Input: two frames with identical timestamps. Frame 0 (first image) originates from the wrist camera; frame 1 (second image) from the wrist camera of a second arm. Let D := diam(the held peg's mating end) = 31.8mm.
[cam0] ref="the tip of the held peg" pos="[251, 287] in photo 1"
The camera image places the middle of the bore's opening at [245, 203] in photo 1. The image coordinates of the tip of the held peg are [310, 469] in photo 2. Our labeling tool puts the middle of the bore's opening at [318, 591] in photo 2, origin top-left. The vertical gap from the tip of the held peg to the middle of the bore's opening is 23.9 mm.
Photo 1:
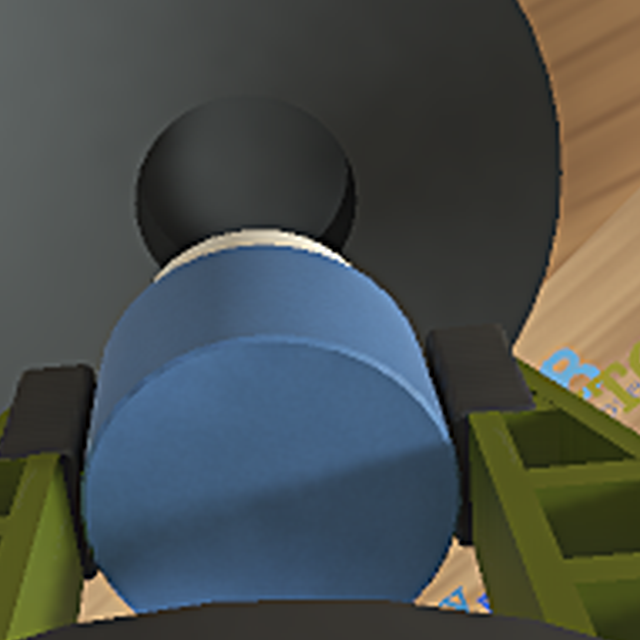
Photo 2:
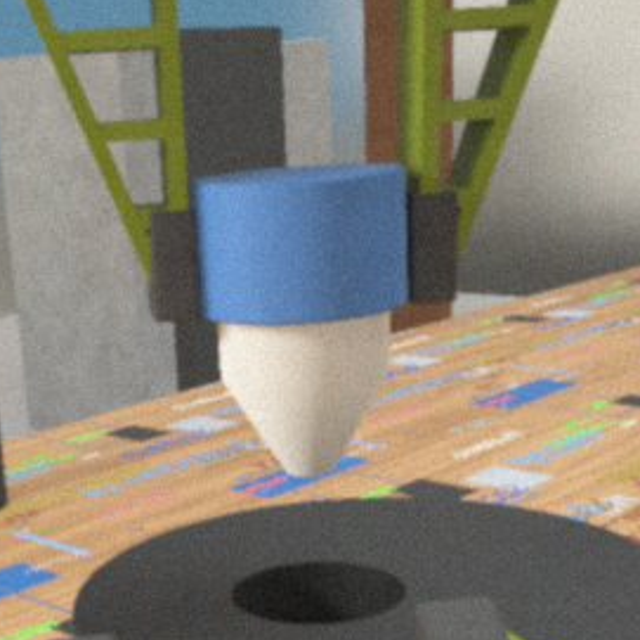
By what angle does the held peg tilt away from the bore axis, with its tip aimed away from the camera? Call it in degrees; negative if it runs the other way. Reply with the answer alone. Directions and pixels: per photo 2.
0

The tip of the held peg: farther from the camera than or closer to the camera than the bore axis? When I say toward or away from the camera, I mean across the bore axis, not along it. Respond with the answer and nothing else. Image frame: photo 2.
Farther

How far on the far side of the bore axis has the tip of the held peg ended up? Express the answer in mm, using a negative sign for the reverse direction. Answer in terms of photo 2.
4

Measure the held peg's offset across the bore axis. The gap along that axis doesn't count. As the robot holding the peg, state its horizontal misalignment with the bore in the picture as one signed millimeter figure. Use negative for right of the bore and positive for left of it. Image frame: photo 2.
+1 mm

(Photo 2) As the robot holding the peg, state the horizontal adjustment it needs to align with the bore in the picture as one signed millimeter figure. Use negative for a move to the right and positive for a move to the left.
-1 mm
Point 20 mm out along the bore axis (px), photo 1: [247, 252]
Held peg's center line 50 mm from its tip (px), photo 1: [268, 481]
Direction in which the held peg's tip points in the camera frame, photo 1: [0.02, -0.41, 0.91]
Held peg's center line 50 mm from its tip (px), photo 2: [298, 202]
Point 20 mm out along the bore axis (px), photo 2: [314, 493]
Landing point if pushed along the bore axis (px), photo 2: [313, 584]
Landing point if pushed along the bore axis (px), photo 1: [248, 225]
